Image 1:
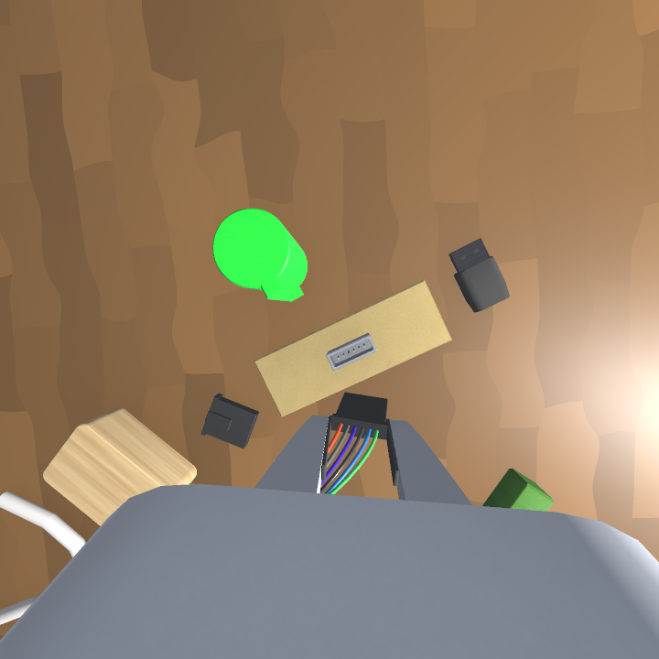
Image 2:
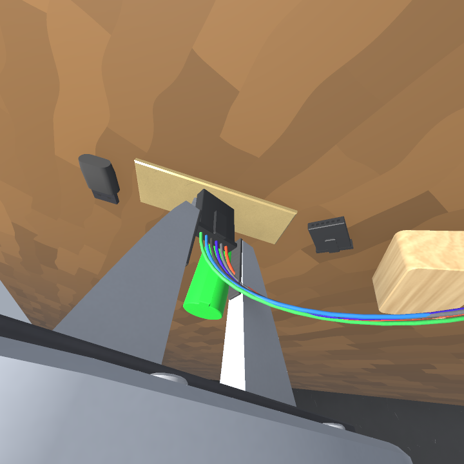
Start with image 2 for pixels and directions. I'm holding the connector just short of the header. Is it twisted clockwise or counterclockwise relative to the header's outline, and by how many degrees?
Clockwise, 31 degrees.
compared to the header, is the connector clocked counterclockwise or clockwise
clockwise
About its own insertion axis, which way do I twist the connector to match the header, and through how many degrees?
Counterclockwise, through 31 degrees.
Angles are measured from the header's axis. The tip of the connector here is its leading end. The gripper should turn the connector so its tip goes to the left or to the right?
So the tip goes to the right.
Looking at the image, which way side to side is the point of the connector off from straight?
Left
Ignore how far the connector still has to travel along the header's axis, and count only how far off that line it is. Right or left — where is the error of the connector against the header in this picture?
Right
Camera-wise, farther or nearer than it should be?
Nearer
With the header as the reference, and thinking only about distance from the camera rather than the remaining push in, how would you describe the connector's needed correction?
Further from the camera
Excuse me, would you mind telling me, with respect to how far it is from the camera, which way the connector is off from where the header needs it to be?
Too near the camera
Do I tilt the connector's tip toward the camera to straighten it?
Yes.
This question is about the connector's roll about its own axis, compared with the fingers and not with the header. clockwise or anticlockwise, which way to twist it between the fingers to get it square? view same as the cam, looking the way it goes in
anticlockwise
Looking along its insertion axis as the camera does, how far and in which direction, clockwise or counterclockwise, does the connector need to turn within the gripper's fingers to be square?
It needs to turn 2° counterclockwise in the fingers.
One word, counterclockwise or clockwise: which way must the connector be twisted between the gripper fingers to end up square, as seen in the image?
counterclockwise
